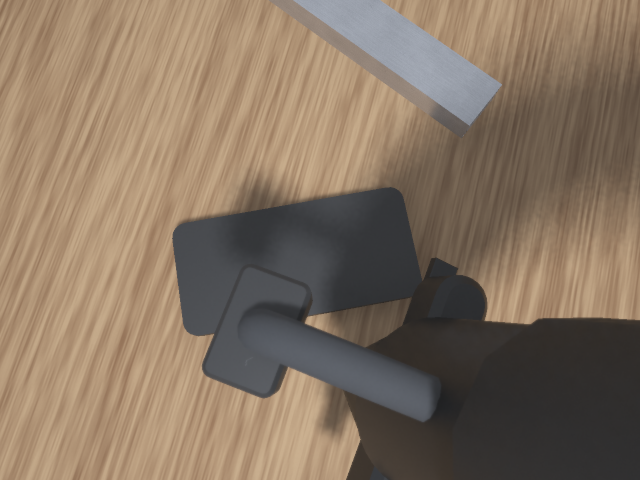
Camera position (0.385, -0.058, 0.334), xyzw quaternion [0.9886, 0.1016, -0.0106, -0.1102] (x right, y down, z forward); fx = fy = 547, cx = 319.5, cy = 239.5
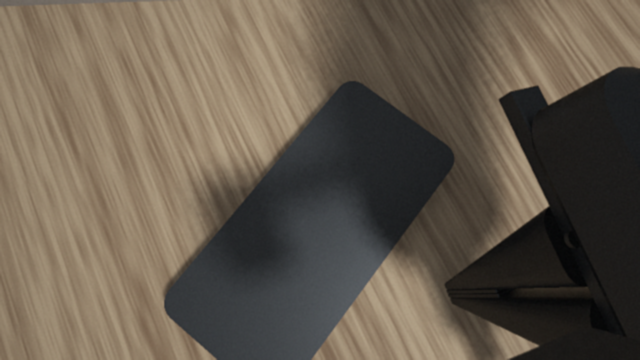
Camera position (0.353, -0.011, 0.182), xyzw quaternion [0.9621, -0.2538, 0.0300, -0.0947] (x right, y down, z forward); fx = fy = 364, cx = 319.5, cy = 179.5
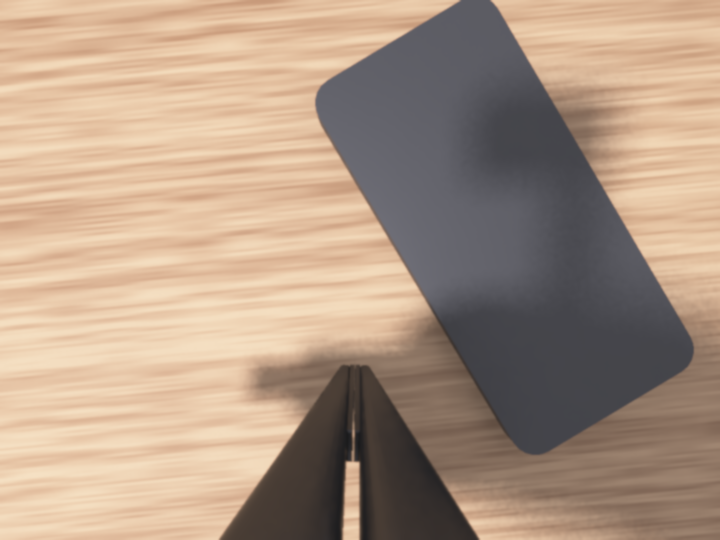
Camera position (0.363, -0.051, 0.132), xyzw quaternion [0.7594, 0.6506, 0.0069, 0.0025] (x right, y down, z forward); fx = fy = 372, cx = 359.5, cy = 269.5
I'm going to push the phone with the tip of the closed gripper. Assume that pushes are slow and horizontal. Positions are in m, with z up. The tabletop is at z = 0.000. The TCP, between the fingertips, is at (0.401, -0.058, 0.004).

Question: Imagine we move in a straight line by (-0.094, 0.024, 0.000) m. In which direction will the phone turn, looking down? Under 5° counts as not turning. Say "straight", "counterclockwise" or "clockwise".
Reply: clockwise

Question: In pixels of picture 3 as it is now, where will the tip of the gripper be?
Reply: (383, 96)

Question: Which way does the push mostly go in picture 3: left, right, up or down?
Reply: up

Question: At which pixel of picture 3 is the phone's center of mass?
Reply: (500, 228)

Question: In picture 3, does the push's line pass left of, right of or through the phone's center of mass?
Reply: Left of it

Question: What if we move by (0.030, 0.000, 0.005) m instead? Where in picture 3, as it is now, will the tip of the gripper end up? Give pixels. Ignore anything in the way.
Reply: (368, 470)
